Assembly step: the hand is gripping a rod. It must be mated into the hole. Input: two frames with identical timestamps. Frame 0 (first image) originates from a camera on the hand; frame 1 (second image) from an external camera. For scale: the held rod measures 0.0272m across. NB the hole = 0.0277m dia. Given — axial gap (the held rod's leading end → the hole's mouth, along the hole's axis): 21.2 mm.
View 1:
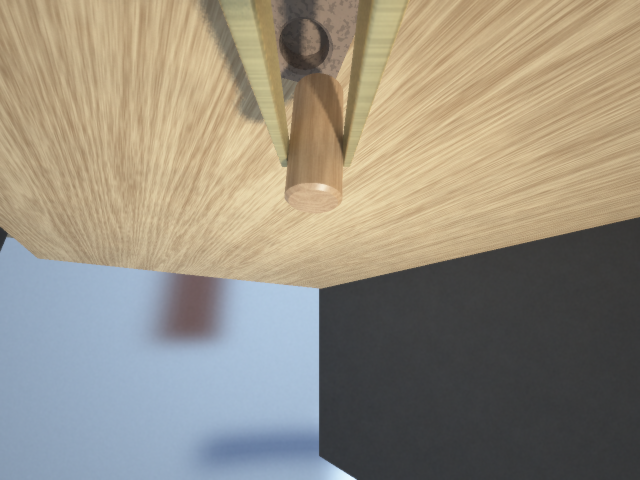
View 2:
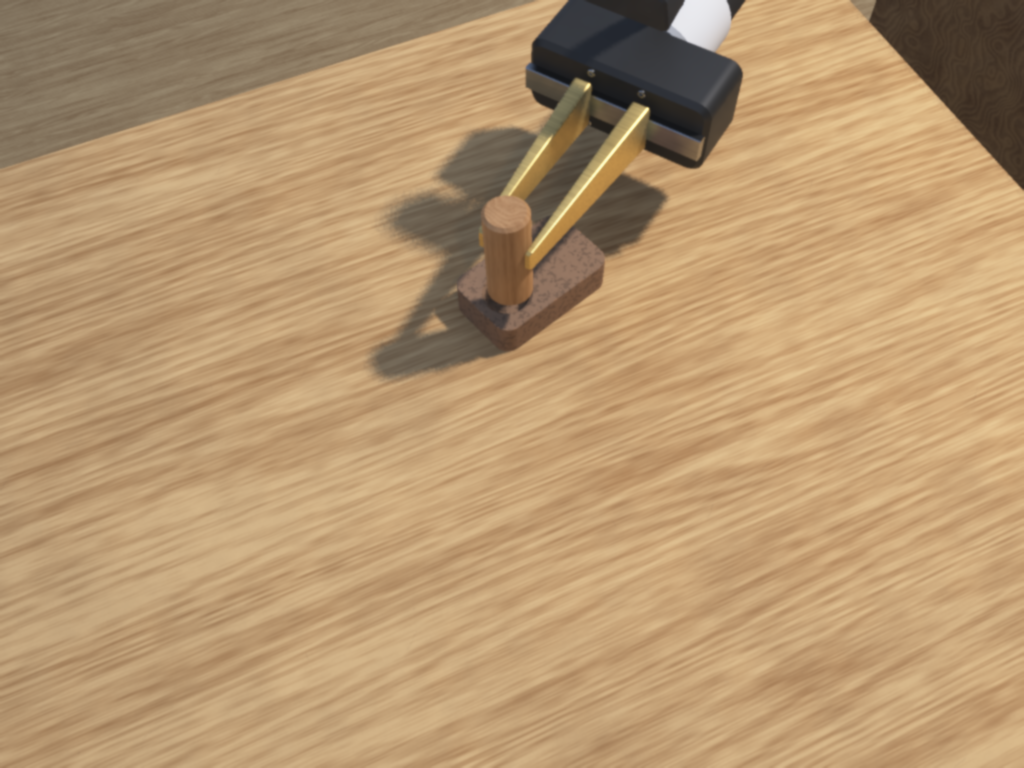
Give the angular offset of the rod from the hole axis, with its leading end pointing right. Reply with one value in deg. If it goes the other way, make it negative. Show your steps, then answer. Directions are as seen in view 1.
Leading end at [318, 93]
50 mm back along its center line: [314, 169]
If it were straight, that would be at [319, 170]
The difference has a component of 4.2 px left
At about 2.03 px/mm, that's 4.2 / 2.03 = 2.1 mm
Its rear end leans asin(2.1 / 50) = 2° that way, so its leading end points right
=> 2

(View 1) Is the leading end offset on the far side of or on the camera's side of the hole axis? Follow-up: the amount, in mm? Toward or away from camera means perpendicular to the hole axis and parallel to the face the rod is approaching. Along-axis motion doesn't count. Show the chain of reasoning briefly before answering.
View 1: leading end at [318, 93], hole at [304, 49]
View 2: leading end at [510, 289], hole at [507, 293]
Let g be the gap along the axis, d the offset away from view 1's camera, and s the offset to the right in view 1
s ≈ 8.4 mm
In view 1 it looks 19.4 mm out along the axis: 0.58 g + 0.81 d - 0.03 s = 19.4
In view 2 it looks 2.4 mm out along the axis: 0.58 g - 0.67 d - 0.46 s = 2.4
Solving: g = 21.2 mm, d = 9.0 mm
=> far side, 9.0 mm

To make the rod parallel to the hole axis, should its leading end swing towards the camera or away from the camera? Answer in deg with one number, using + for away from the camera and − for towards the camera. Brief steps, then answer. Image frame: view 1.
If it were straight, the rod would be seen about 42° from end-on
It's seen about 41° from end-on
Its rear end leans 42 - 41 = 1° towards the camera, so its leading end points away from the camera
=> -1
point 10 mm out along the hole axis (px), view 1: [303, 62]
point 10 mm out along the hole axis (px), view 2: [507, 283]
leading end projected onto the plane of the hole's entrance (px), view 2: [510, 309]
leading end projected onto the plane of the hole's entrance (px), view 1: [318, 65]

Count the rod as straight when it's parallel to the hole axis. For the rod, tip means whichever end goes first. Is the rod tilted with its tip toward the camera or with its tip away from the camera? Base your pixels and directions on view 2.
It's tilted 2° with its tip toward the camera.

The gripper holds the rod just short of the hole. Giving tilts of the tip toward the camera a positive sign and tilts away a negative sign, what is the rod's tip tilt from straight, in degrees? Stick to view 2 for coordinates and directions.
+2°
